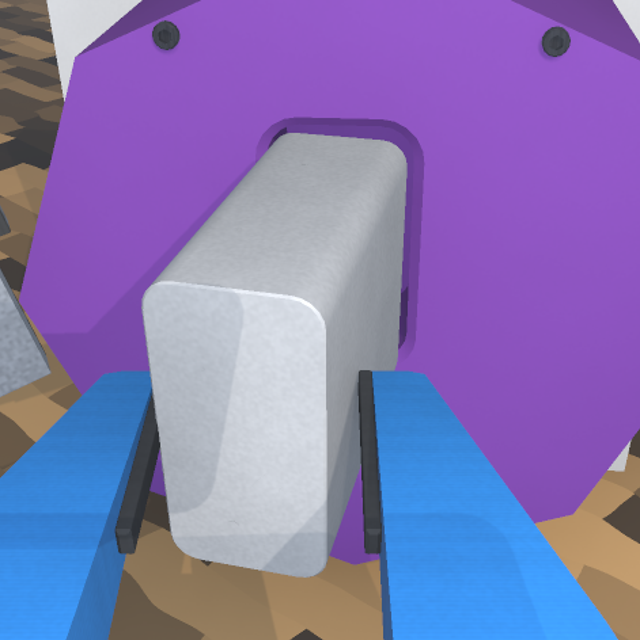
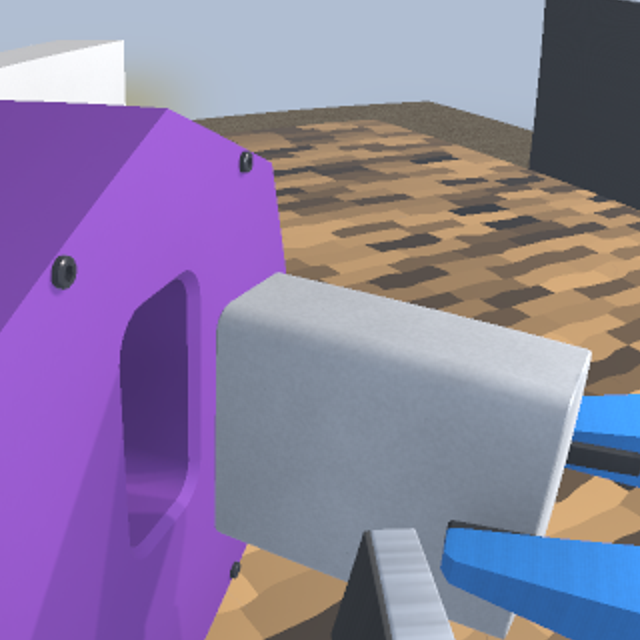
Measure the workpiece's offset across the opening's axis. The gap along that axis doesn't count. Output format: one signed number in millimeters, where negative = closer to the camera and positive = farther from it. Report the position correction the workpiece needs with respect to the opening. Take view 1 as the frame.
6.7
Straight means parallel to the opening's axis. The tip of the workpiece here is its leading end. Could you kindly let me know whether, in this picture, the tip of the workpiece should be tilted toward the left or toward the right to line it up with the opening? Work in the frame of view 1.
The tip should be tilted toward the left.
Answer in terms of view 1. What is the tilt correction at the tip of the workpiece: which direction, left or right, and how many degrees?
Left, 8°
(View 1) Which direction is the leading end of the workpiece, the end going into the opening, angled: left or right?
right
